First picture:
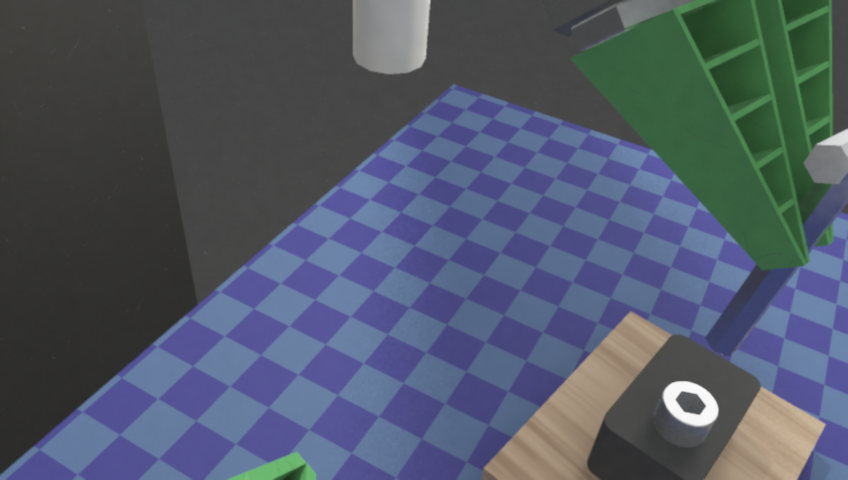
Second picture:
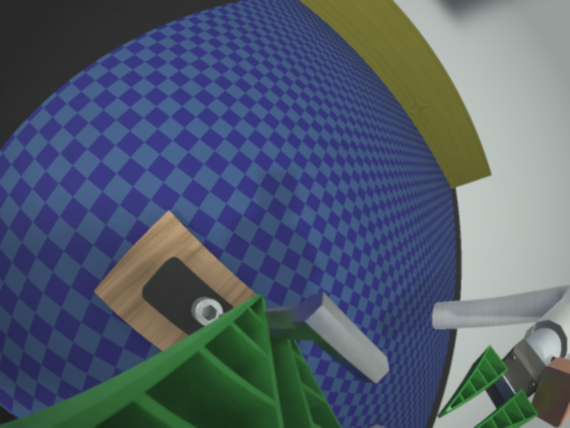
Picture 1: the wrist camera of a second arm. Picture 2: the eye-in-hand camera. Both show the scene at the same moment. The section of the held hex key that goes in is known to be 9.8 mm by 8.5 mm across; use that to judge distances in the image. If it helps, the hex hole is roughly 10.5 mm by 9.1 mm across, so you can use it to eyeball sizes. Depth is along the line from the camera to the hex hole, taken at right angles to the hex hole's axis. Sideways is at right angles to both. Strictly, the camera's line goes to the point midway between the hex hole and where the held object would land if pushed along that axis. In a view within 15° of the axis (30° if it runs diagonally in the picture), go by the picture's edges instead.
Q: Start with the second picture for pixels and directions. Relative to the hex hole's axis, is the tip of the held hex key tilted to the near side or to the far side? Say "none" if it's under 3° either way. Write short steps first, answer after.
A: If it were straight, the held hex key would be seen about 23° from end-on
It's seen about 17° from end-on
Its rear end leans 23 - 17 = 6° to the near side, so its tip points to the far side
Answer: Far side
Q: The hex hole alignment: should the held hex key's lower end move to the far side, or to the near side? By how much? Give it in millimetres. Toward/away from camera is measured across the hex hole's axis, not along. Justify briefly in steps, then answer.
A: The second picture: tip at (225, 321), hex hole at (209, 312)
The first picture: tip at (719, 345), hex hole at (690, 402)
Let g be the gap along the axis, d the offset away from the second picture's camera, and s the offset downward in the second picture
s ≈ 0.0 mm
In the second picture it looks 8.9 mm out along the axis: 0.32 g + 0.95 d = 8.9
In the first picture it looks 19.2 mm out along the axis: 0.69 g - 0.73 d - 0.04 s = 19.2
Solving: g = 27.8 mm, d = 0.0 mm
Answer: 0.0 mm
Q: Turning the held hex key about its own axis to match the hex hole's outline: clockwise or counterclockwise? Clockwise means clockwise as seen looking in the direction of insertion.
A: Counterclockwise
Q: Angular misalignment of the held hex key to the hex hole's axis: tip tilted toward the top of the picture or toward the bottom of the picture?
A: Down
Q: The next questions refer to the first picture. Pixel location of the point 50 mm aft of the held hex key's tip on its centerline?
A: (814, 215)
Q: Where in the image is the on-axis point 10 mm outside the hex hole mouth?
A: (700, 383)
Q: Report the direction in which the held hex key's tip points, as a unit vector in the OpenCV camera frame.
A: [-0.24, 0.76, 0.60]
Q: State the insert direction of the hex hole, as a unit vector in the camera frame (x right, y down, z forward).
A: [-0.07, 0.76, 0.65]
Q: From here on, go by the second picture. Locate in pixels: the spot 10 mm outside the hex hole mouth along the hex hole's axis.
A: (214, 315)
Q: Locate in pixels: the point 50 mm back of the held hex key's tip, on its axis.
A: (274, 322)
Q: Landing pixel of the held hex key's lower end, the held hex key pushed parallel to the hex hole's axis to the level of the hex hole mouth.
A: (209, 312)
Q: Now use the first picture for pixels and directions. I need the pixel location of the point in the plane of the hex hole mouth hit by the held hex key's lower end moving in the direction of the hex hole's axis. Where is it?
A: (690, 402)
